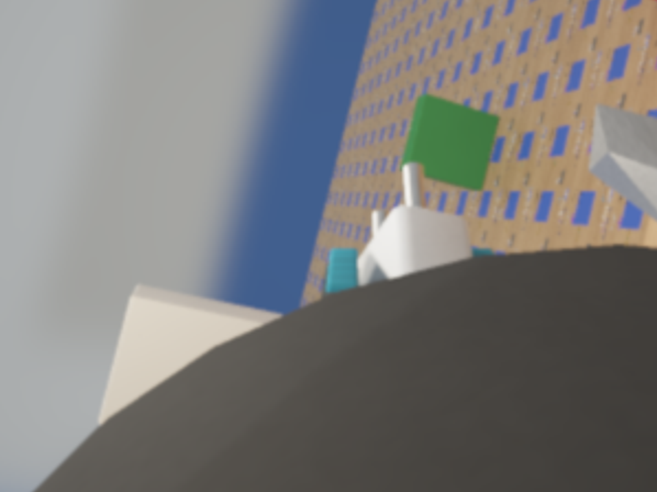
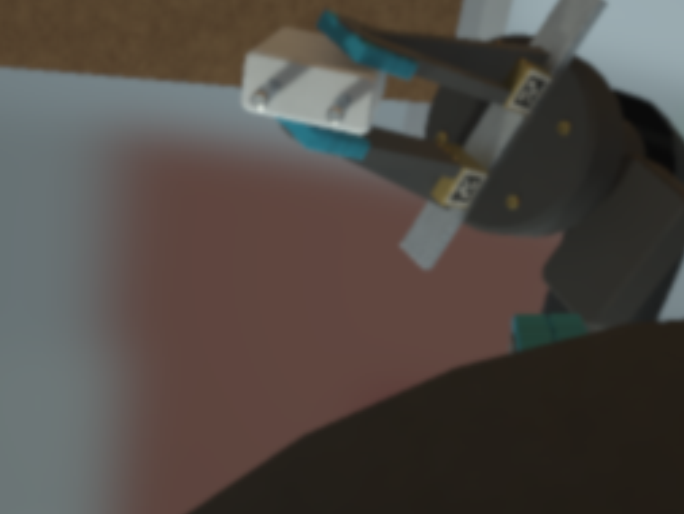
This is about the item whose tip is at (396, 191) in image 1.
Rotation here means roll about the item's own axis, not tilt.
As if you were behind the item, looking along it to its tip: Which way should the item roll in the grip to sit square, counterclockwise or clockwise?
Counterclockwise
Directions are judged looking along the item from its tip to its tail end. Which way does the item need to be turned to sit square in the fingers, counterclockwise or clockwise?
Clockwise
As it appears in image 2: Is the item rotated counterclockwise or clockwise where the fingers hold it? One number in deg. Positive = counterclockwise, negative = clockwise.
+20
